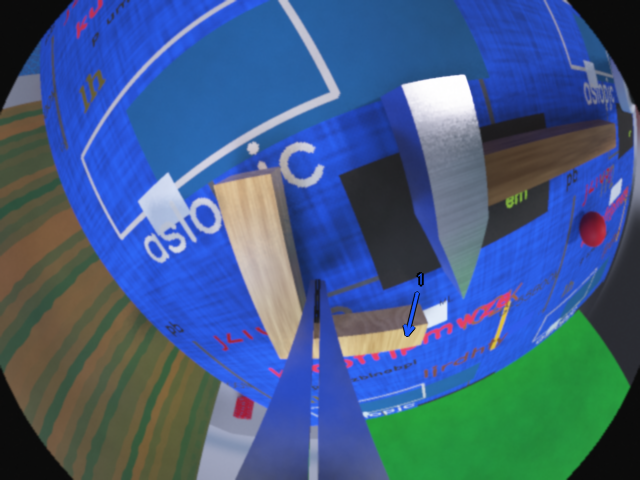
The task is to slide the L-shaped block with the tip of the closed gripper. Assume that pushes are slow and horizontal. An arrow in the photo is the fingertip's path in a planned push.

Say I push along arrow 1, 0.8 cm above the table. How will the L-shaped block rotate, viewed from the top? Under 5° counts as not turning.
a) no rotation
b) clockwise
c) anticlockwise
b
